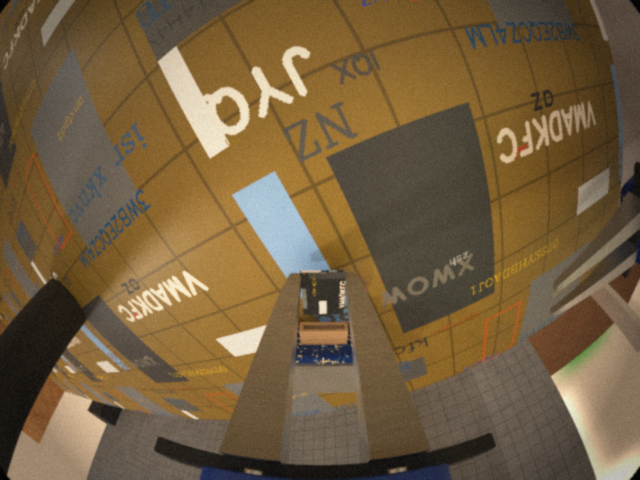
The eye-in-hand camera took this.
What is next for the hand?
It's lined up and straight, so guide it straight in.
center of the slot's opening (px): [323, 326]
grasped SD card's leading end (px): [323, 313]
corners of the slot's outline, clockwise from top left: [303, 324], [343, 323], [344, 328], [303, 328]
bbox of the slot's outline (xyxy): [303, 323, 344, 328]
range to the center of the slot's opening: 15.8 cm
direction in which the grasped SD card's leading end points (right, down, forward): [0.02, 0.88, 0.48]
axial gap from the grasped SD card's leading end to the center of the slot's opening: 1.17 cm
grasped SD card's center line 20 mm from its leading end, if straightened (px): [323, 288]
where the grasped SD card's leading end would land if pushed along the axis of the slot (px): [323, 326]
